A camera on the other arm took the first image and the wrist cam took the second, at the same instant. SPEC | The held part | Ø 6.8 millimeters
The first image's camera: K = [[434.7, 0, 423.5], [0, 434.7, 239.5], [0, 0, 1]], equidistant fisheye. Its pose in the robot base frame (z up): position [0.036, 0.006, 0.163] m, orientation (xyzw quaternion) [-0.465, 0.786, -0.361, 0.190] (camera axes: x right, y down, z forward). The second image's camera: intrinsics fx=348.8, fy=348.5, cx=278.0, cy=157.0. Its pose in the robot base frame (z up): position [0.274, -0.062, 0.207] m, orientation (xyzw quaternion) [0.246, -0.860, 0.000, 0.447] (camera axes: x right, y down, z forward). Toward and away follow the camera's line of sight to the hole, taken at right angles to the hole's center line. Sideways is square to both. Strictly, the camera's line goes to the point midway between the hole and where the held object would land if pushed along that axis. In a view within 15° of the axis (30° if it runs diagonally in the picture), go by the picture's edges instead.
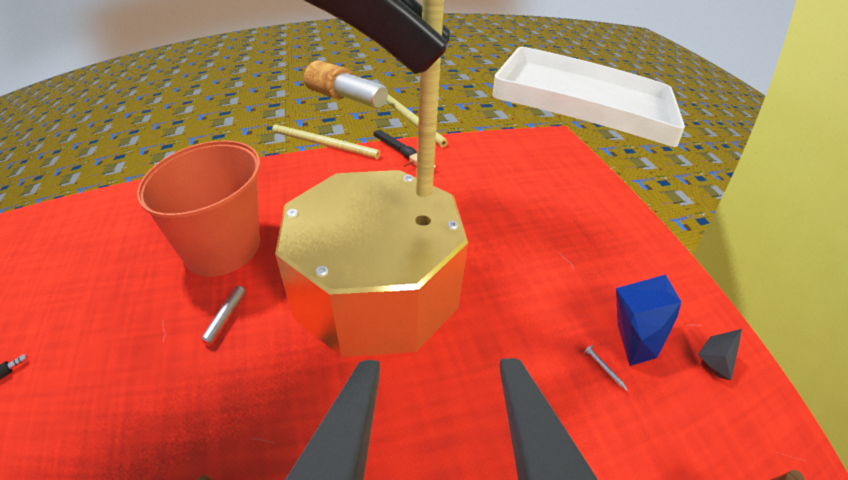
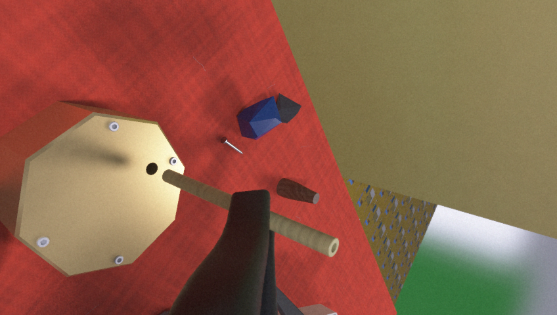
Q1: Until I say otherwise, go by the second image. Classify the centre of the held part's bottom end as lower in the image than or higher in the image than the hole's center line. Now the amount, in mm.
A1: 0.0 mm
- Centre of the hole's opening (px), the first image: (422, 220)
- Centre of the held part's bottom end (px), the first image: (424, 192)
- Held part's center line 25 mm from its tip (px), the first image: (426, 139)
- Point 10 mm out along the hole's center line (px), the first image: (423, 201)
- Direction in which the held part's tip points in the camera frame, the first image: [-0.04, 0.74, 0.67]
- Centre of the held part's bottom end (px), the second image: (167, 175)
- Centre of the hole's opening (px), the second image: (151, 168)
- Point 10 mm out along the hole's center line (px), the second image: (162, 173)
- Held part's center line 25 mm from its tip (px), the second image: (198, 189)
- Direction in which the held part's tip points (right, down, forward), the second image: [-0.77, -0.22, 0.60]
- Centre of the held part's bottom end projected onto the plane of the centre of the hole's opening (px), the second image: (151, 168)
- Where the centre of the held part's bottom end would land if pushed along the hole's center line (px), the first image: (422, 220)
